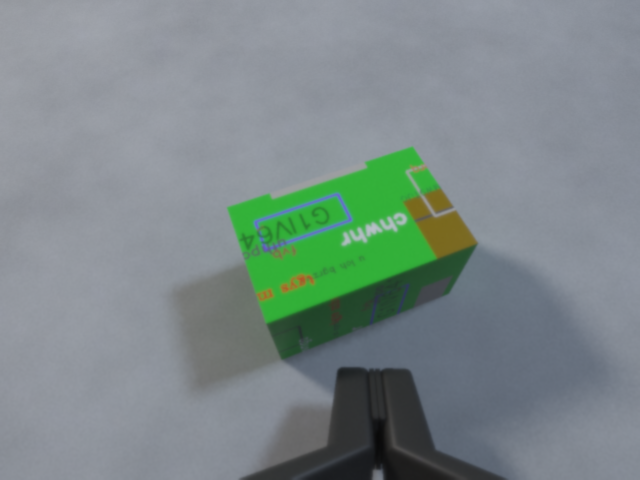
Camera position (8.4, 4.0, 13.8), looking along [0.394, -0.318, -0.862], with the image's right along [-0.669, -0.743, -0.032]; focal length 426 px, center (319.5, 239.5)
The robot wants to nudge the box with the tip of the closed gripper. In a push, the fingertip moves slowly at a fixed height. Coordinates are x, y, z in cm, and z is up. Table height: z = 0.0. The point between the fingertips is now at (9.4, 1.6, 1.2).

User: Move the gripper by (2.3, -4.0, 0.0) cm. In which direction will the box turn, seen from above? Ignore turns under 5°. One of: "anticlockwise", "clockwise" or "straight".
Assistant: anticlockwise
